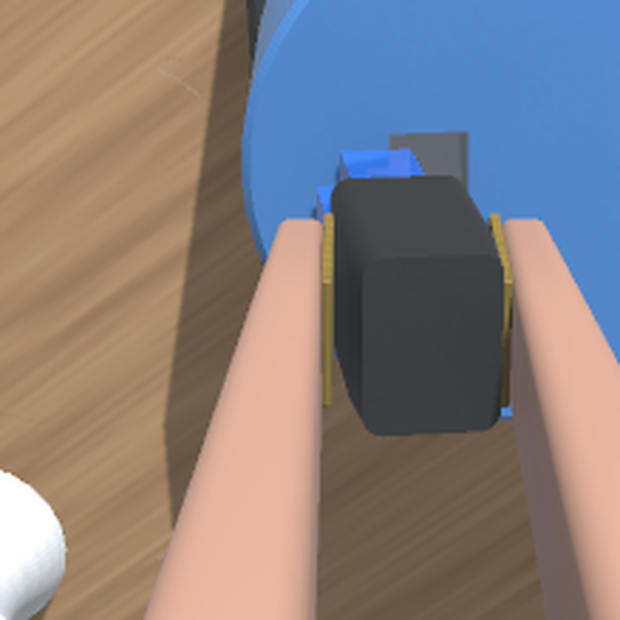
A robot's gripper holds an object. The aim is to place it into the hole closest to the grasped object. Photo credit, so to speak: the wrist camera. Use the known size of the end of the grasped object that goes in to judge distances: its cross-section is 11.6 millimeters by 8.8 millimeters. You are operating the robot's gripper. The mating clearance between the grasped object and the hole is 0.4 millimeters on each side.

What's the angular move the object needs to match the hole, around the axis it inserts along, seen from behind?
2 degrees counterclockwise
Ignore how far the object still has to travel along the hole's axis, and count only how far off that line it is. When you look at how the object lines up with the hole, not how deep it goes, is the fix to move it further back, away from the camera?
No
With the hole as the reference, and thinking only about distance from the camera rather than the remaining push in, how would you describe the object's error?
Further from the camera than the target
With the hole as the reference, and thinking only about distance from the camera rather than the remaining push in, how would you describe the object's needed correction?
Closer to the camera
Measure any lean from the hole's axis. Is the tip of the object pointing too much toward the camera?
No
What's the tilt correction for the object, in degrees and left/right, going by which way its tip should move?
7° right
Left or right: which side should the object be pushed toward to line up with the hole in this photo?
right
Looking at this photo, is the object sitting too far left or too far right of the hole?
It's sitting too far left.
